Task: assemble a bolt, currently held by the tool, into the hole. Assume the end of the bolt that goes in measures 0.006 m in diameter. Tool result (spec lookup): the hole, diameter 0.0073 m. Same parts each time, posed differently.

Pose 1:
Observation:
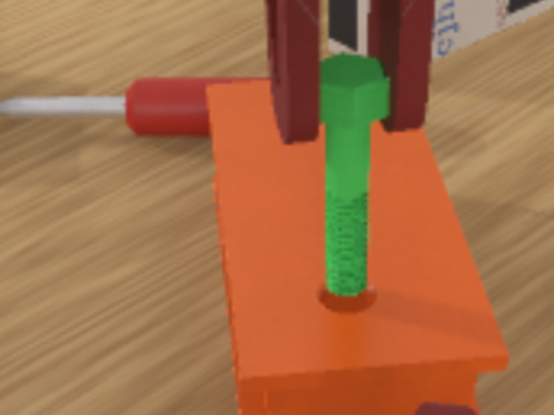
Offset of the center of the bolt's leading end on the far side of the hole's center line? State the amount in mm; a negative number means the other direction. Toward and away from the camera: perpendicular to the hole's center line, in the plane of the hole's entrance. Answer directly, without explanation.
0
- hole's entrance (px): x=346, y=294
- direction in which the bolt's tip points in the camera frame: [0.06, 0.79, 0.61]

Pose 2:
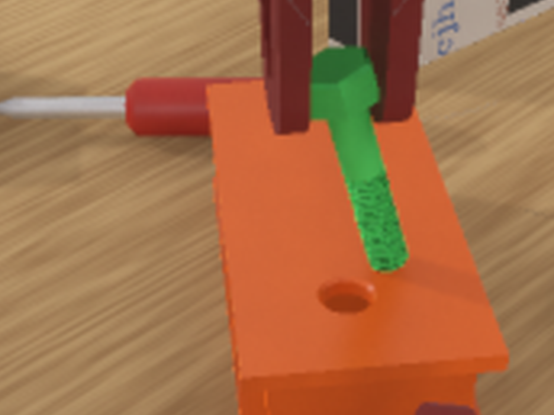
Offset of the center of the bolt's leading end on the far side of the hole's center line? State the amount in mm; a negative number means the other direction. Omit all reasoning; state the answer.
7
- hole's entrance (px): x=346, y=294
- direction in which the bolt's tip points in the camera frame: [0.29, 0.73, 0.62]

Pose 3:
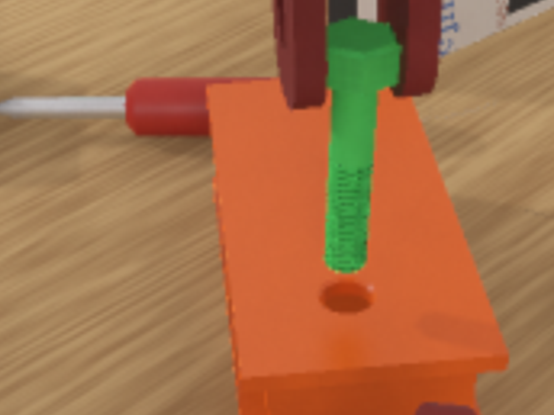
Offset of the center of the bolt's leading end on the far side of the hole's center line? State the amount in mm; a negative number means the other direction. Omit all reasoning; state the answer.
-2
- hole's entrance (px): x=346, y=294
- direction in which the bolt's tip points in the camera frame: [0.02, 0.79, 0.61]

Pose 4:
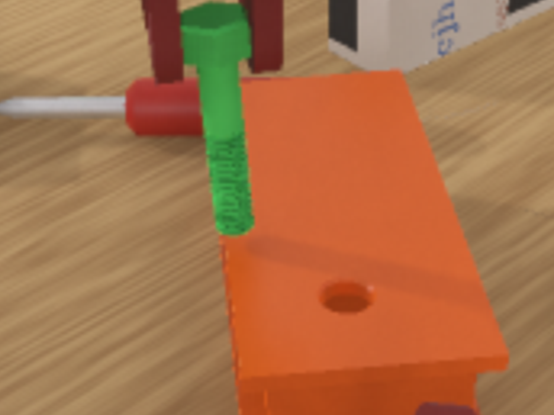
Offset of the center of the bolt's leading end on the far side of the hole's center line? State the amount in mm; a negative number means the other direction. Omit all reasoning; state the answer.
14
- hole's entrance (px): x=346, y=294
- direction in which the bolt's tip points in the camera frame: [0.10, 0.81, 0.58]

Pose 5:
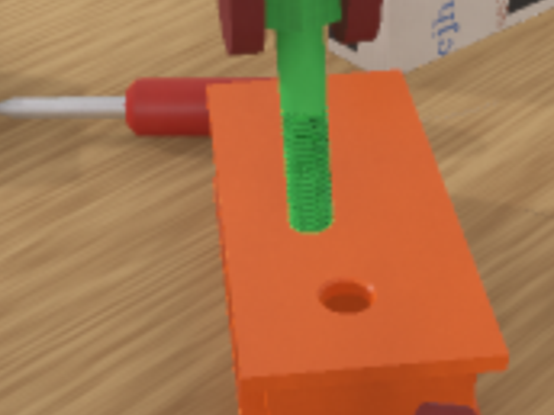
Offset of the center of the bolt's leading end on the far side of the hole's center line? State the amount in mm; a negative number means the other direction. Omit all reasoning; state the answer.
-6
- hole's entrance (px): x=346, y=294
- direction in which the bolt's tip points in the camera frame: [0.09, 0.83, 0.55]

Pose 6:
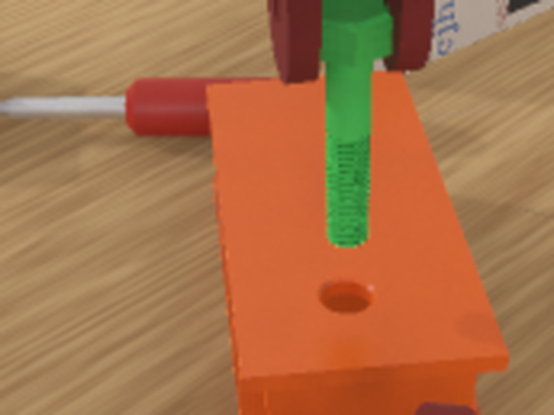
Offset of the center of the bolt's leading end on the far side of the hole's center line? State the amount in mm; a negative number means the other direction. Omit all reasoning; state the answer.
0
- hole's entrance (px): x=346, y=294
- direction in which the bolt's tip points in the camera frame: [0.05, 0.79, 0.61]

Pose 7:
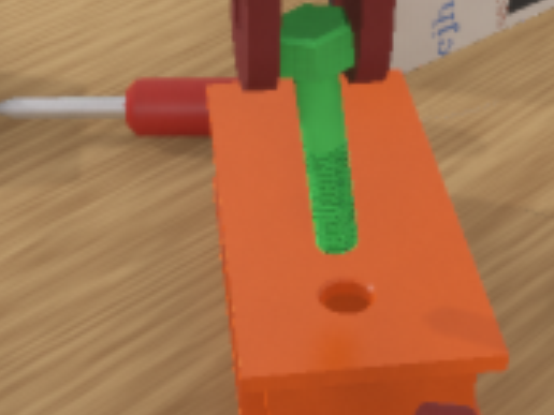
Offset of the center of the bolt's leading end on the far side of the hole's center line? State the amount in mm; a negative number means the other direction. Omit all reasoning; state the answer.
0
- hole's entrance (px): x=346, y=294
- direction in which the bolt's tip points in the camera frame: [0.16, 0.77, 0.62]

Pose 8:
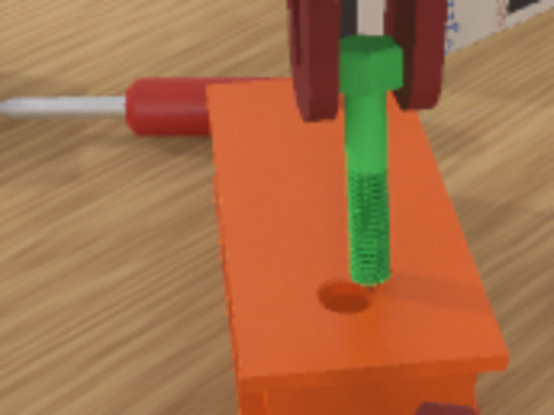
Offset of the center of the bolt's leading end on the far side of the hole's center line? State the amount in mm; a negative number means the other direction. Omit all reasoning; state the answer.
3
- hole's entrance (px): x=346, y=294
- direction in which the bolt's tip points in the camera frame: [0.08, 0.89, 0.44]
